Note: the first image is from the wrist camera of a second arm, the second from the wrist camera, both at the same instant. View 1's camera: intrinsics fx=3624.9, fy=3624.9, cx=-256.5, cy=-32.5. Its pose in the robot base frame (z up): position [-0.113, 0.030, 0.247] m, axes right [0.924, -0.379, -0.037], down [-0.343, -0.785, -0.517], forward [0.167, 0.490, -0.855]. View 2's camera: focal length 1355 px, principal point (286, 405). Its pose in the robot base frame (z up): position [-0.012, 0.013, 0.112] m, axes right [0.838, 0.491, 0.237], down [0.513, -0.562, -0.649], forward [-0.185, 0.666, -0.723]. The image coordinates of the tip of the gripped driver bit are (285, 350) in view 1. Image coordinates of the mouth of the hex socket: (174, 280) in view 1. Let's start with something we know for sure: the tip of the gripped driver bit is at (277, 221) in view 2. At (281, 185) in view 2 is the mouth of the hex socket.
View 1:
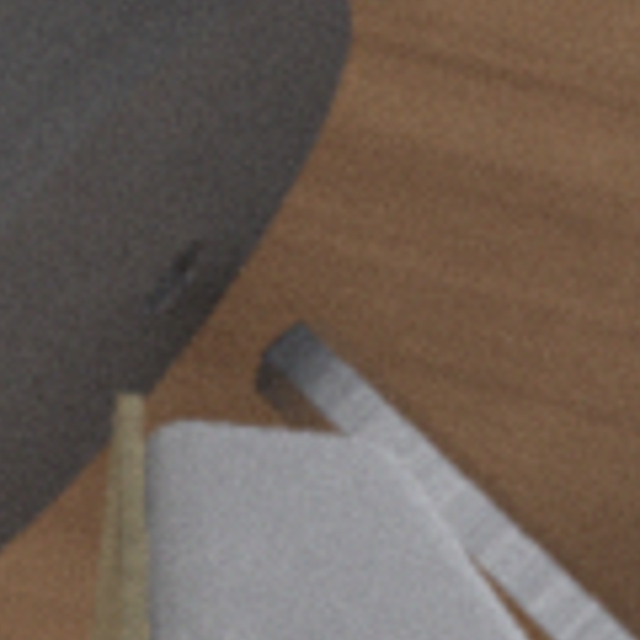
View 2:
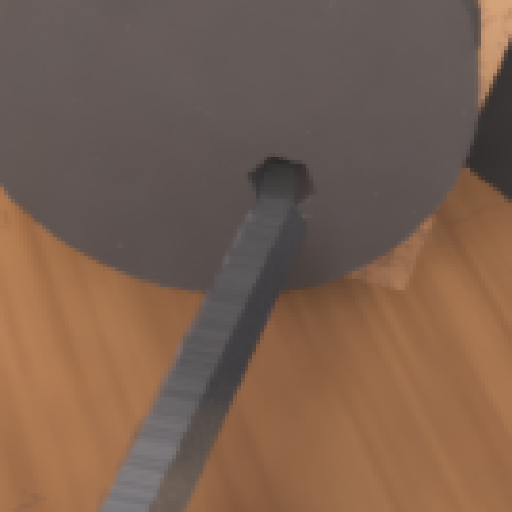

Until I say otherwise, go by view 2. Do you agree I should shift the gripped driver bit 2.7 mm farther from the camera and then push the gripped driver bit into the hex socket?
No. Tilt the gripped driver bit's rear end 8° right and 8° farther from the camera, pivoting on its leading end. Roll it 13° clockwise, as seen from its rear end. Then make that move, and slide it straight in.
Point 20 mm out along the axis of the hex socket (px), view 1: (403, 462)
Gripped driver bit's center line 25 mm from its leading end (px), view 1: (551, 606)
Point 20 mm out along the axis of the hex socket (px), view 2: (259, 309)
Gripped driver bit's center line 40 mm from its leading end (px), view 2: (161, 464)
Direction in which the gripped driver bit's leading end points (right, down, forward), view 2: [0.22, -0.59, 0.78]
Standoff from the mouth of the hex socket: 9.6 mm
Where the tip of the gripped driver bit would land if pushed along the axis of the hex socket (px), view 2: (287, 165)
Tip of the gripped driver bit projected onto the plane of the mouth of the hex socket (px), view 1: (176, 263)
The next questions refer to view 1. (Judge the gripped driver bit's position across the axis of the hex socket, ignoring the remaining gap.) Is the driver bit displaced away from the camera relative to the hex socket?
No
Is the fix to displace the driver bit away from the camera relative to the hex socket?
Yes
